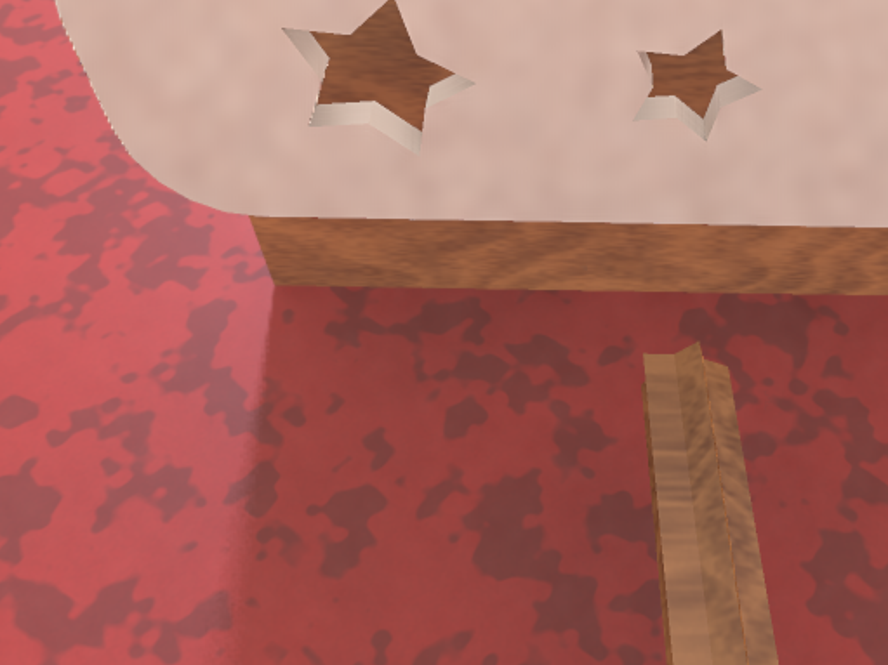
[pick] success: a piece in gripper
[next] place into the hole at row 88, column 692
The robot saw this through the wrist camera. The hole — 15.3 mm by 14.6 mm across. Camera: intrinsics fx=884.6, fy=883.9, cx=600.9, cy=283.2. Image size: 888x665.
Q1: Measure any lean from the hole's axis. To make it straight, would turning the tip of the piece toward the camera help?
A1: No

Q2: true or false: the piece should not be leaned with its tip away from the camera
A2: false

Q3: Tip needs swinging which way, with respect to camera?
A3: Away from the camera.

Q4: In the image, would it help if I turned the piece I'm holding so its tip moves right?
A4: Yes

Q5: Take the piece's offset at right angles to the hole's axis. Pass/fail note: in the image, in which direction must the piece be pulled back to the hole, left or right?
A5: Right

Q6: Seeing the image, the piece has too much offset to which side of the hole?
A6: The left

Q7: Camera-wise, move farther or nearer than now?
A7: Nearer
